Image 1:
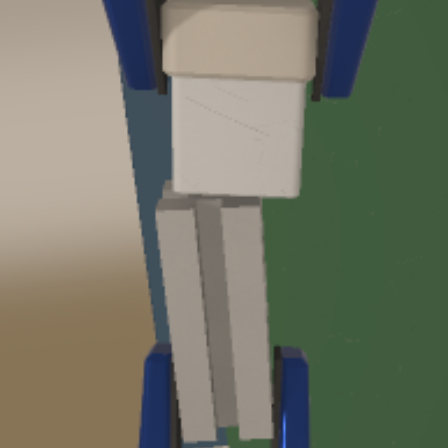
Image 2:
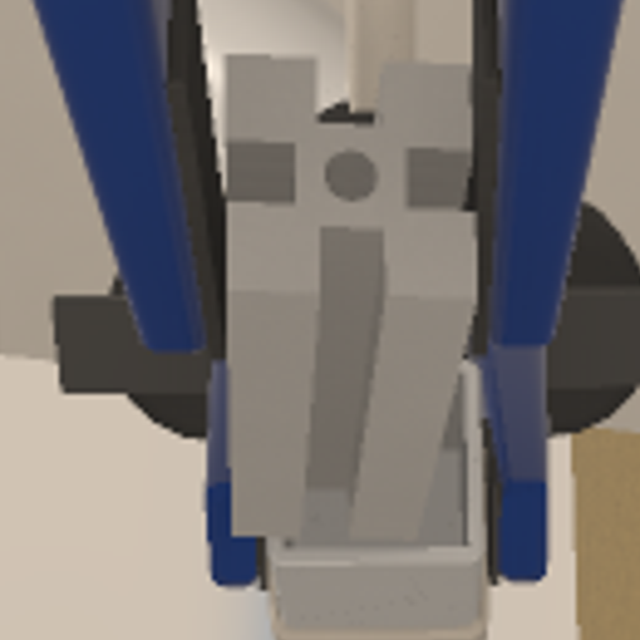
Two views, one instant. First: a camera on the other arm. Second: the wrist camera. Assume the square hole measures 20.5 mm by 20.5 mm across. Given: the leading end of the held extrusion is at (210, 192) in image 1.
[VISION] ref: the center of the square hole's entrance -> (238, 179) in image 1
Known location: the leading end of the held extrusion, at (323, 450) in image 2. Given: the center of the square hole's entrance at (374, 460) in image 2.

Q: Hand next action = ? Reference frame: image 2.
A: Tilt the held extrusion's back end 5 degrees to the left, pivoting on its leading end. Shift the held extrusion 5.5 mm to the right. Then slide it straight in.
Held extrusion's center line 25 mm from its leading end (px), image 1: (220, 305)
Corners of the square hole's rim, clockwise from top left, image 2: (281, 374), (464, 372), (469, 547), (282, 549)
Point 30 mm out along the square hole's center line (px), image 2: (368, 323)
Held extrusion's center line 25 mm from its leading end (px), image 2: (334, 343)
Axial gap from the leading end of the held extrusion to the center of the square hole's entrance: 3.0 mm
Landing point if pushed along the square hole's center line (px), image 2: (324, 462)
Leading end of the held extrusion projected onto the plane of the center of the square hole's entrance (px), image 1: (210, 178)
